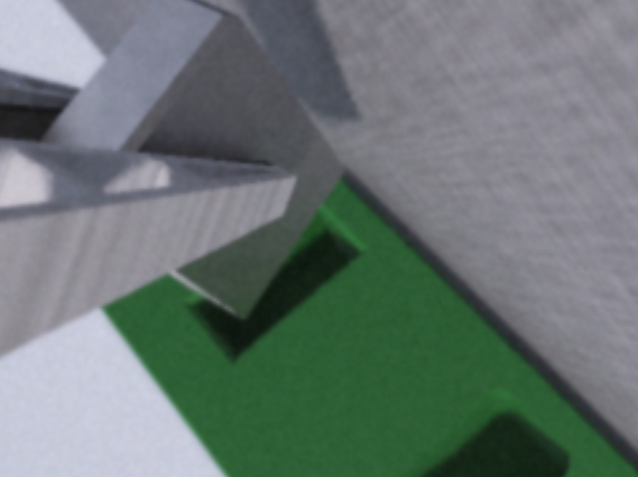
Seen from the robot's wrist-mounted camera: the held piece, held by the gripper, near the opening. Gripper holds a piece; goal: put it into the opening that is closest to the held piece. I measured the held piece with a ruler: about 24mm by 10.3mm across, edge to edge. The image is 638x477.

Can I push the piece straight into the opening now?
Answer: Not yet. Swing the piece's tail end 4 degrees right and 5 degrees up in the image, pivoting on its tip. Turn it 16 degrees clockwise, as seen from its tail end. Shift the piece 9 mm left and 7 mm up in the image. Then push it straight in.
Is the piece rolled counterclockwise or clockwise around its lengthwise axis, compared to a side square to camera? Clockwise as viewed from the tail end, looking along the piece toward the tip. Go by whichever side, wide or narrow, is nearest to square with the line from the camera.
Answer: counterclockwise
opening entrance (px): [276, 275]
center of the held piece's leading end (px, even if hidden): [270, 228]
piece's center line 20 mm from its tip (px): [205, 165]
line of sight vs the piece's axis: 32 degrees
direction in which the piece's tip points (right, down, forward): [0.16, 0.44, 0.89]
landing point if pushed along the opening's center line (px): [323, 311]
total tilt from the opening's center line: 7 degrees
